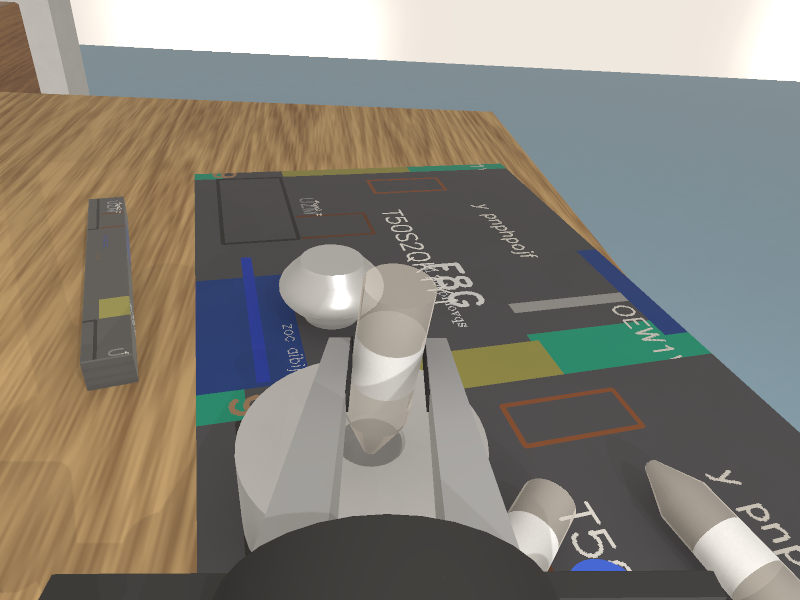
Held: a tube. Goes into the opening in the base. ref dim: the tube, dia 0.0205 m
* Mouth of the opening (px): (370, 439)
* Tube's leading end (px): (370, 448)
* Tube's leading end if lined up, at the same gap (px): (370, 438)
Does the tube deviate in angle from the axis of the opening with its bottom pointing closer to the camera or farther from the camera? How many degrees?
Farther, 4 deg
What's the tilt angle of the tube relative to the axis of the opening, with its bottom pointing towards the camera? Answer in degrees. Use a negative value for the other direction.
-4
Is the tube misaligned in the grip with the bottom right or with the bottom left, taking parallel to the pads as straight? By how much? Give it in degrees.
Left, 8 deg
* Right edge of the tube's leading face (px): (377, 448)
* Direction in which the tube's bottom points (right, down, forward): [-0.15, 0.78, 0.61]
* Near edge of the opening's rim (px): (368, 464)
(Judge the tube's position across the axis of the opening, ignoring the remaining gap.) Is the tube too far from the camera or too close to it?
Too close to the camera, by 4 mm.
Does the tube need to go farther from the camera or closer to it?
Farther from the camera, by 4 mm.
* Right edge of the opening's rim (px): (402, 441)
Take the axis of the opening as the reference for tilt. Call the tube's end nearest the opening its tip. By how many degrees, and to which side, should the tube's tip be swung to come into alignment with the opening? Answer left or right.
4 degrees, right
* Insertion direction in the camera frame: [-0.07, 0.83, 0.55]
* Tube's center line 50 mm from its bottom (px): (390, 340)
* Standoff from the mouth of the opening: 0 mm
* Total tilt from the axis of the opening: 6 deg
